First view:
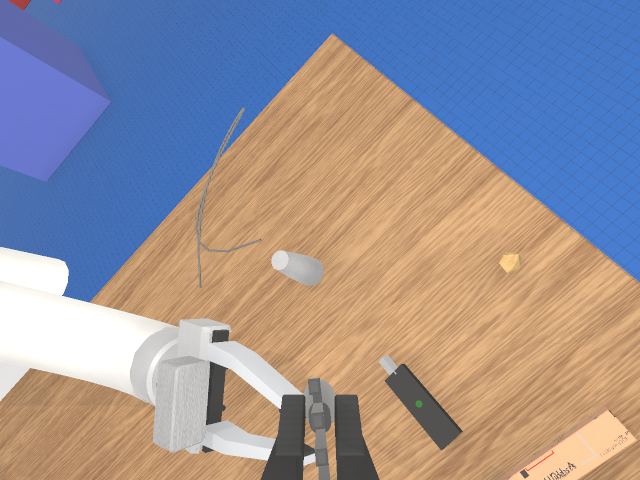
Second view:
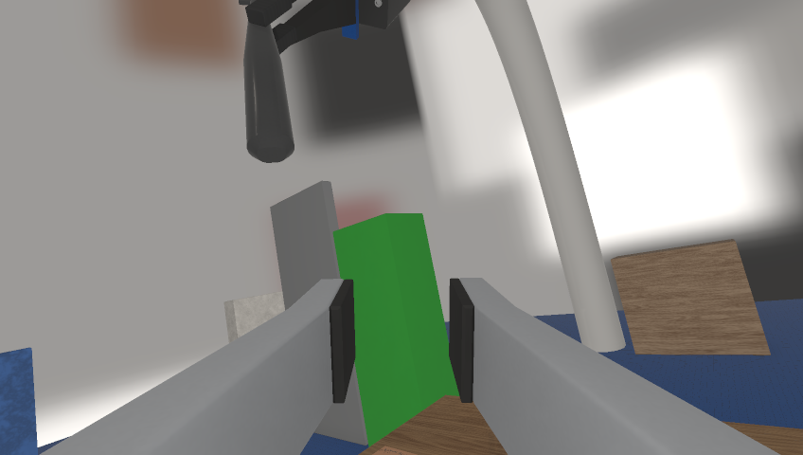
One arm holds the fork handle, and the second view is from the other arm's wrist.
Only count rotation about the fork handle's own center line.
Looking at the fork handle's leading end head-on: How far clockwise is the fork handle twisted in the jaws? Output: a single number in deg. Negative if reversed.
6
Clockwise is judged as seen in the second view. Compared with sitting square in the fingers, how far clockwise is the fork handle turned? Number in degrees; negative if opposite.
6
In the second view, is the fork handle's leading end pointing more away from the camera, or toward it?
Toward
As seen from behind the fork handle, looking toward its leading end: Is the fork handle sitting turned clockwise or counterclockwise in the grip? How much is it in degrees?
Counterclockwise, 6 degrees
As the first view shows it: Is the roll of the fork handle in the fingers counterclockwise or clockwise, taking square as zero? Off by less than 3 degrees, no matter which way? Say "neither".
Counterclockwise
